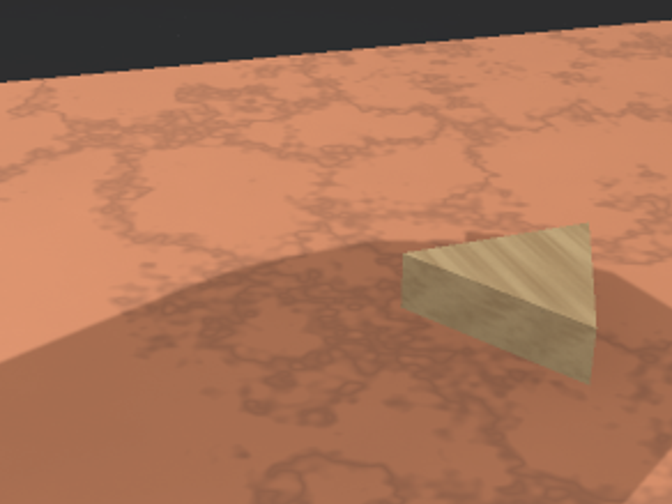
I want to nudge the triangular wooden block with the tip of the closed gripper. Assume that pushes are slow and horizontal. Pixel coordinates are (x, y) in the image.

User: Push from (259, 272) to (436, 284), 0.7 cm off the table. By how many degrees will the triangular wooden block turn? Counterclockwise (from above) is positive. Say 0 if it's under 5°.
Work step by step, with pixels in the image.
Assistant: In the image, it goes mostly right.
The center of mass is at (526, 293).
The push's line passes through the center of mass.
Pushing right, through the center of mass, slides it with almost no turn.
Answer: 0
